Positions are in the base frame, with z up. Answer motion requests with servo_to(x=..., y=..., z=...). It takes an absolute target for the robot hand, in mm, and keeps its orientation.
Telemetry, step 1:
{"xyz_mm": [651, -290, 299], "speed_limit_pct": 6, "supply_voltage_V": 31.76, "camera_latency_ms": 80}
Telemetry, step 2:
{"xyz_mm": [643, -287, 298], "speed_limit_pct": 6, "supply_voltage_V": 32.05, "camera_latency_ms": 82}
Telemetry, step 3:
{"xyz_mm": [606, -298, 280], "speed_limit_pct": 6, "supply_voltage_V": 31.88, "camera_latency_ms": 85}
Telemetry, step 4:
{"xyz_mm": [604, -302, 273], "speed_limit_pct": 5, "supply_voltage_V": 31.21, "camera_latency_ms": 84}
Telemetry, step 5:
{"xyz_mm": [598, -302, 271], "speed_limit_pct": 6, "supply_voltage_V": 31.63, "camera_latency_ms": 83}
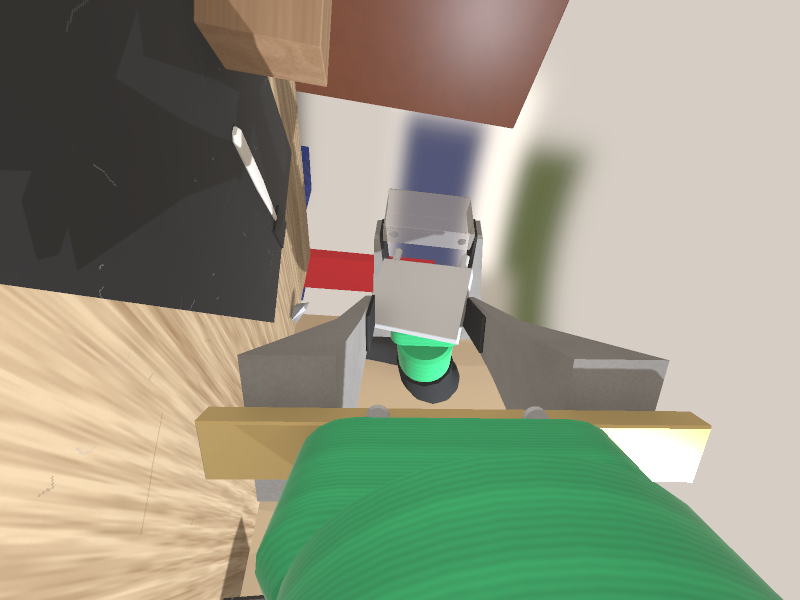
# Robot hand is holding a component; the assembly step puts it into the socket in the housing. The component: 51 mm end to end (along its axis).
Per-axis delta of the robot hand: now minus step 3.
[-8, -4, -9]

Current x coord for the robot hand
598

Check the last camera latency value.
83 ms
